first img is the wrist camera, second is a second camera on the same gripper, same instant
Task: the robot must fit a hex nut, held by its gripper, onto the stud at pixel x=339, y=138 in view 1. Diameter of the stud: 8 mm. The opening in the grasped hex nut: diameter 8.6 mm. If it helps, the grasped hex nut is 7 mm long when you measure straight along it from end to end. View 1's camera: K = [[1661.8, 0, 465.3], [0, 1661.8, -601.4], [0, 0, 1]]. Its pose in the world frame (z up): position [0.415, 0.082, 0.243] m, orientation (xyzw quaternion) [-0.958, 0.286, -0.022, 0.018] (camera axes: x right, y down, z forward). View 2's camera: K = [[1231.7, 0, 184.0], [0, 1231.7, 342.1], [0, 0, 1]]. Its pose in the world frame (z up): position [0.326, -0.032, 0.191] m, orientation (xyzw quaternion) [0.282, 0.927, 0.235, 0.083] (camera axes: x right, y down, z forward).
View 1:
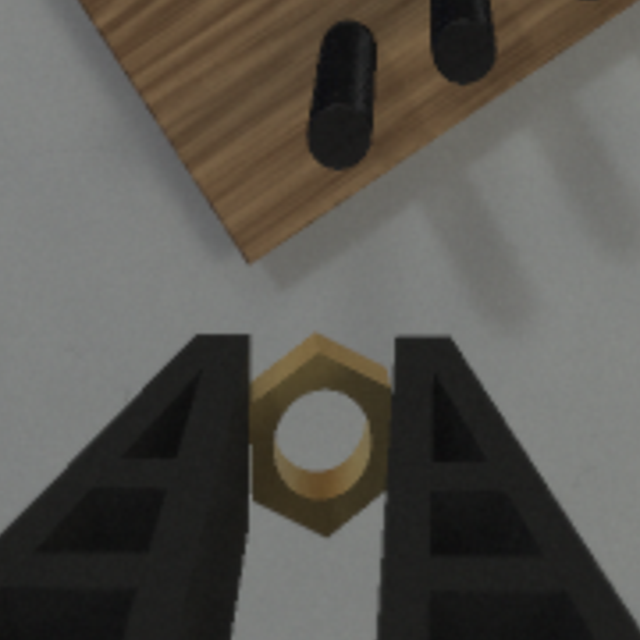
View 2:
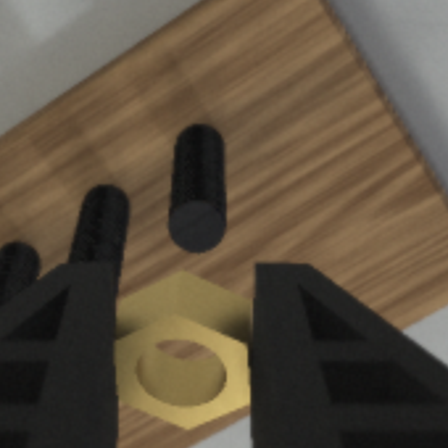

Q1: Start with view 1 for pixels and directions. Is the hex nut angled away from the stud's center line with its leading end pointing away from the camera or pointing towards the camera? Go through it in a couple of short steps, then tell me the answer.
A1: If it were straight, the hex nut would be seen about 29° from end-on
It's seen about 17° from end-on
Its rear end leans 29 - 17 = 12° towards the camera, so its leading end points away from the camera
Answer: Away
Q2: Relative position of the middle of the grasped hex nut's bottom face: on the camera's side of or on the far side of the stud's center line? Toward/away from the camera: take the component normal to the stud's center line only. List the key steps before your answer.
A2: View 1: leading end at x=319, y=418, stud at x=339, y=138
View 2: leading end at x=189, y=327, stud at x=197, y=227
Let g be the gap along the axis, d the offset away from view 1's camera, and s the offset to the right in view 1
s ≈ 1.0 mm
In view 1 it looks 23.8 mm out along the axis: 0.36 g + 0.93 d - 0.01 s = 23.8
In view 2 it looks 9.8 mm out along the axis: 0.4 g - 0.92 d - 0.06 s = 9.8
Solving: g = 44.2 mm, d = 8.5 mm
Answer: Far side
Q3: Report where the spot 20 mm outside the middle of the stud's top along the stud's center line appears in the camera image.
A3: x=330, y=211
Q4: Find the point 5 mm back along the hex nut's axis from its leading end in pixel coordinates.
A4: x=321, y=437
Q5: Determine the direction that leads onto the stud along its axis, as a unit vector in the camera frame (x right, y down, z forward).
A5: [-0.03, 0.05, 1.00]
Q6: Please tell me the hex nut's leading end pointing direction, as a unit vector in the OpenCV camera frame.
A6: [-0.13, 0.25, 0.96]
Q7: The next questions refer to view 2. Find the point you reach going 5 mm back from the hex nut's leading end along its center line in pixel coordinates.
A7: x=183, y=361
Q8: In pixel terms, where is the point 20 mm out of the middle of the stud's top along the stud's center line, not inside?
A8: x=194, y=295
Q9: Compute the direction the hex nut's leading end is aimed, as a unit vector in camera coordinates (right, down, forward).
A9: [0.11, -0.65, 0.75]
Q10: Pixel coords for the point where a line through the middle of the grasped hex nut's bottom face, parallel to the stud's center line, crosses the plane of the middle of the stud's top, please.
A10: x=195, y=168
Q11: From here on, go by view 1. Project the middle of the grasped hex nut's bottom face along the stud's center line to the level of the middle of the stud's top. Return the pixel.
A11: x=339, y=210
